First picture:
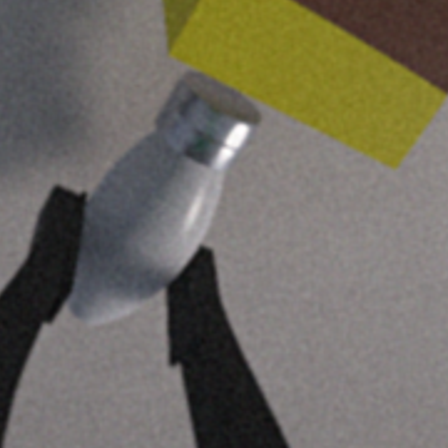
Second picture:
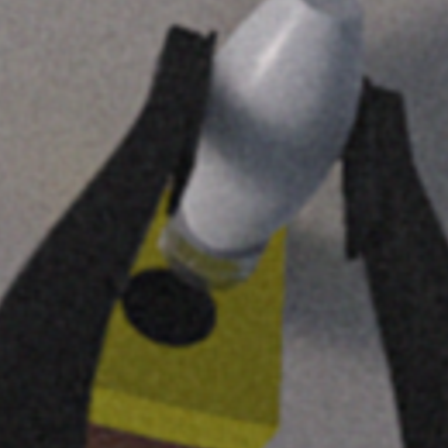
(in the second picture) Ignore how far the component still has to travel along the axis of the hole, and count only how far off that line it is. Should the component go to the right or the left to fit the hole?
It should go to the left.
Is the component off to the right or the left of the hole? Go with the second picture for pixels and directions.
It's off to the right.
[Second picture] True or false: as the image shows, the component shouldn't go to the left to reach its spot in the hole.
False
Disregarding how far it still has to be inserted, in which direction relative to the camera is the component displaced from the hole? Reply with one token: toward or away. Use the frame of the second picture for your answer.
away
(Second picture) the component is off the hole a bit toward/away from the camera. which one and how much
away, 7 mm
